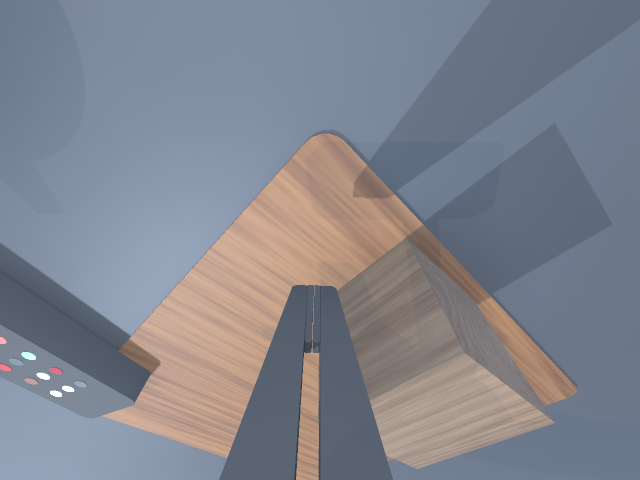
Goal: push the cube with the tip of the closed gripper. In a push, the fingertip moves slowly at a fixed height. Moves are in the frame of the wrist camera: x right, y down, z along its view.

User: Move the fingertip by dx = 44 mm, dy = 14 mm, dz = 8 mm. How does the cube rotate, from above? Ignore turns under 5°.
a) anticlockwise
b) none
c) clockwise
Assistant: c

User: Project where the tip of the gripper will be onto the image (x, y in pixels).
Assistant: (420, 319)

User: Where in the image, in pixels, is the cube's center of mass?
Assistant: (411, 350)

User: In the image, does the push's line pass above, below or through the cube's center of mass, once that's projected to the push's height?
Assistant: Above it

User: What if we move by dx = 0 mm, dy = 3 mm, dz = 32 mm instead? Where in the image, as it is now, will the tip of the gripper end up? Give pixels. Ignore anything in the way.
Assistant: (315, 284)

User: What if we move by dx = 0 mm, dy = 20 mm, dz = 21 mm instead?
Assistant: (315, 325)
